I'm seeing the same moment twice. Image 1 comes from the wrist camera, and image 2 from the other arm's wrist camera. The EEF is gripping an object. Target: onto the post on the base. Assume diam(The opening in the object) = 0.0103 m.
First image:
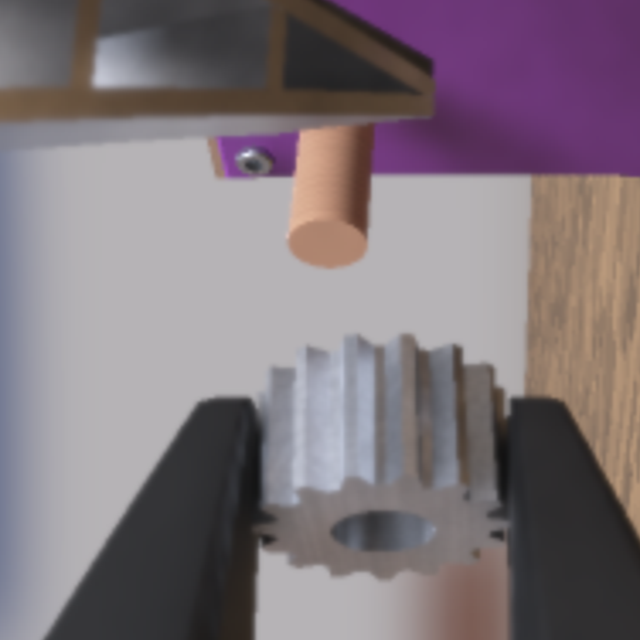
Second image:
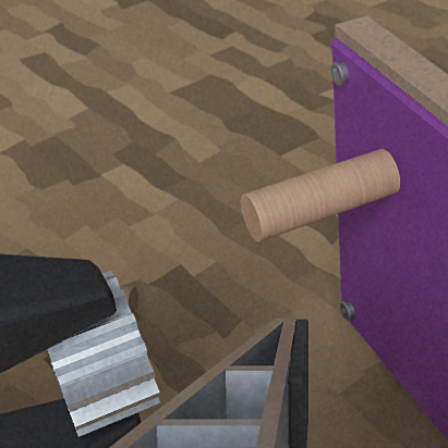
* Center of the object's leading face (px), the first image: [380, 399]
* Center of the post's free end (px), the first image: [327, 244]
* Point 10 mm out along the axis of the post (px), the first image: [322, 310]
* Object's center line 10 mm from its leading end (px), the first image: [382, 486]
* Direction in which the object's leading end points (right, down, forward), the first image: [-0.05, -0.90, 0.44]
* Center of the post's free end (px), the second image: [251, 218]
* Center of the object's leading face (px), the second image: [134, 336]
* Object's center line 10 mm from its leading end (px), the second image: [81, 357]
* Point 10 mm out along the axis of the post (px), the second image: [203, 234]
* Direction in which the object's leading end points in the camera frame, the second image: [0.89, -0.32, 0.33]
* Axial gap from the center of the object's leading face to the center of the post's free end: 29.0 mm
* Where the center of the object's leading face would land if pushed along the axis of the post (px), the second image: [278, 283]
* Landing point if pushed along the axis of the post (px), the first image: [391, 185]
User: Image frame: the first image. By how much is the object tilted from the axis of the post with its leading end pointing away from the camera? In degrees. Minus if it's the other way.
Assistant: -1
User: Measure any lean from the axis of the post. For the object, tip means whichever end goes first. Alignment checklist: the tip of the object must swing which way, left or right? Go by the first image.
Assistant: right
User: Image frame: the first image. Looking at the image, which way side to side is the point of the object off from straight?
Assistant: Left
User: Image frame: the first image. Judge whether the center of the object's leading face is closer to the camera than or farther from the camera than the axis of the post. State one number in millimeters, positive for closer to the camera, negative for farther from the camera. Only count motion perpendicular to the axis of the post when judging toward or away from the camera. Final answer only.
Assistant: +12.1
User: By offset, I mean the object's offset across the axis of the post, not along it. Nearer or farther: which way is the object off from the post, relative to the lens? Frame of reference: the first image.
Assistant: Nearer
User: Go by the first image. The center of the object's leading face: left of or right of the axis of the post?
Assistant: Right
